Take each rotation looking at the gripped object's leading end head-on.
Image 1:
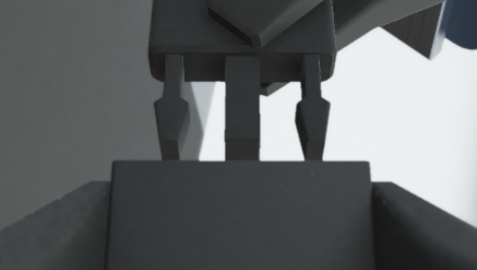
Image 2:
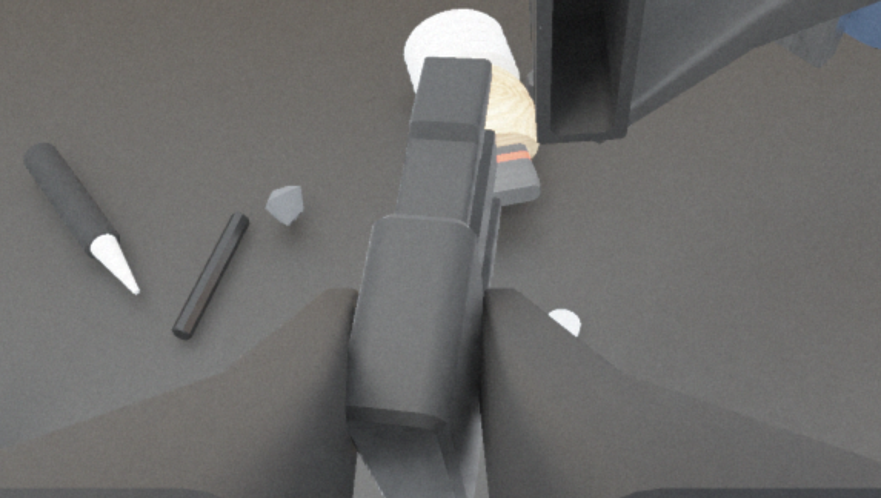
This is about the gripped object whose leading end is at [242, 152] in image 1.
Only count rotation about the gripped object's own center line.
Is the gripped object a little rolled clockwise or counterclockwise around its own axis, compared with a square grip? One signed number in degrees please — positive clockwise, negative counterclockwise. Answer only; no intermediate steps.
6

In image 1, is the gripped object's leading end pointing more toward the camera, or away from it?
Toward
